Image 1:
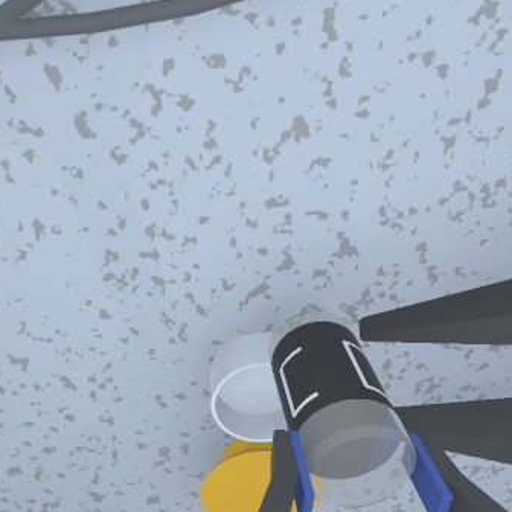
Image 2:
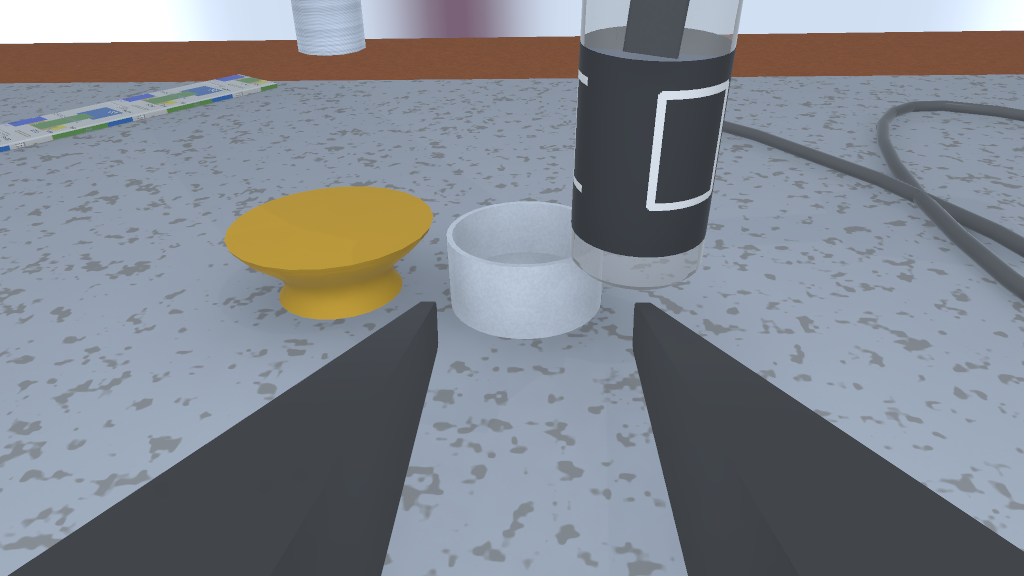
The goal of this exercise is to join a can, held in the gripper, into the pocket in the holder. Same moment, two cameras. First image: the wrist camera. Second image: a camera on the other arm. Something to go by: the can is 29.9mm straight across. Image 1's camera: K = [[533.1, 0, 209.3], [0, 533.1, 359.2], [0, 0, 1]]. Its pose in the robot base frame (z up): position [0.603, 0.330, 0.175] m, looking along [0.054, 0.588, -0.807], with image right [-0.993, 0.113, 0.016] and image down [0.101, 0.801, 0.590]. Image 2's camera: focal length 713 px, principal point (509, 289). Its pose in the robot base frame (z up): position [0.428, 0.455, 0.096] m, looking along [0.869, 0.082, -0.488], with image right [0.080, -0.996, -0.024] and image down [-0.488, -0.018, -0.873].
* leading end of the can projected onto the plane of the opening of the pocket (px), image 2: (633, 263)
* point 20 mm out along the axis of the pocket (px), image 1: (269, 441)
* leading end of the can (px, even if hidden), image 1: (309, 344)
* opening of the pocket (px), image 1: (263, 404)
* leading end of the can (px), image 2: (634, 260)
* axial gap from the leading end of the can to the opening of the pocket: 1 mm
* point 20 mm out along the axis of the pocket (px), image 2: (523, 156)

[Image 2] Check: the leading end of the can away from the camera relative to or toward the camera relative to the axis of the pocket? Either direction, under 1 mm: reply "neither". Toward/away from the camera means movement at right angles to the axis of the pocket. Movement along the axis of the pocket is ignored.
toward

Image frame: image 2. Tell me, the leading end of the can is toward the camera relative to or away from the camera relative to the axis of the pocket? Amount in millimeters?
toward, 17 mm
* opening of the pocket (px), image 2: (524, 231)

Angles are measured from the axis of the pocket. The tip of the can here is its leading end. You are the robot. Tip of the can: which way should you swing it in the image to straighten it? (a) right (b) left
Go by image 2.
a

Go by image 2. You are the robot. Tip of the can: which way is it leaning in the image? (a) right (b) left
b

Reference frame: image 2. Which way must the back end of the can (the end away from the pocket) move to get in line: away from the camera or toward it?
Away from the camera

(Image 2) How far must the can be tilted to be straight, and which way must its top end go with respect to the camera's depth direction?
3 degrees, top end away from the camera
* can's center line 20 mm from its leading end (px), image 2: (642, 180)
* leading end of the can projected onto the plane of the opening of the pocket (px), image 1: (309, 343)
